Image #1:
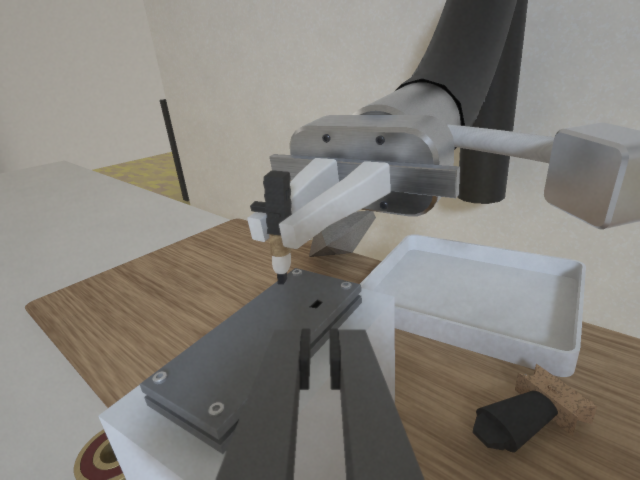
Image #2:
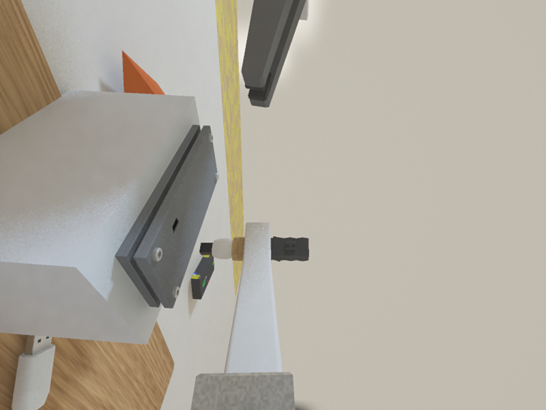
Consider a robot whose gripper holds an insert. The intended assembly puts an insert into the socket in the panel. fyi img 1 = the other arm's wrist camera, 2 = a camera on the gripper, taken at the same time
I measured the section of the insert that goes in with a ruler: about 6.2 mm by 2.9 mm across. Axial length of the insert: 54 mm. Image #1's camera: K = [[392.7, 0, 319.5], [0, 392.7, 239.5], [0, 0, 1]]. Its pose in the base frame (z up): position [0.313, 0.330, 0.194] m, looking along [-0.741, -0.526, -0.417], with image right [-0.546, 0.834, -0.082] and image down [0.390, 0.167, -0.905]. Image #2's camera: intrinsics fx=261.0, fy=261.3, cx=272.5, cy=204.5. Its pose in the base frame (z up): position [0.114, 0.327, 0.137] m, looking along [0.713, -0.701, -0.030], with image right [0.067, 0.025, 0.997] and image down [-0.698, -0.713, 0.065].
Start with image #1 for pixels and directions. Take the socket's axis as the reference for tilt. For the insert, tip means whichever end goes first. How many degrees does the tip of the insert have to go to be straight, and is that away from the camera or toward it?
4°, toward the camera
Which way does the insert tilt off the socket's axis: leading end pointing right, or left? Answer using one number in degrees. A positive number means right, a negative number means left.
-4
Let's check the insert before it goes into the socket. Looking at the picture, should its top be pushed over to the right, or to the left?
Left
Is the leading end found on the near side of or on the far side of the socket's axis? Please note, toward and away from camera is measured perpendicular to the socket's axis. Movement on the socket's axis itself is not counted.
Far side
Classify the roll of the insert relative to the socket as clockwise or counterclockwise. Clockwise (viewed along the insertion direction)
Counterclockwise
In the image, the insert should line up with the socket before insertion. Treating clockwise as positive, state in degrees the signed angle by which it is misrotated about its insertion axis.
-18°
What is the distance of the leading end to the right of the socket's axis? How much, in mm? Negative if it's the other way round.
-14.6
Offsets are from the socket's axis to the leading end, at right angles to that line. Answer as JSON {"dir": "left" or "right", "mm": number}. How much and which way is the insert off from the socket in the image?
{"dir": "left", "mm": 14.6}
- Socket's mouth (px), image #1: (316, 304)
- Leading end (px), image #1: (282, 281)
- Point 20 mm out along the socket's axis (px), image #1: (312, 266)
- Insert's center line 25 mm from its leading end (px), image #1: (280, 235)
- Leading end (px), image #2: (200, 248)
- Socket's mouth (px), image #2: (175, 224)
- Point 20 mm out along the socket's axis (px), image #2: (219, 227)
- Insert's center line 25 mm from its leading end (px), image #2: (249, 248)
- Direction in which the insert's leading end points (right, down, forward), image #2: [-1.00, 0.00, 0.10]
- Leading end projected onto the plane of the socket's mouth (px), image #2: (184, 247)
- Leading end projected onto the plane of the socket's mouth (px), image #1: (284, 295)
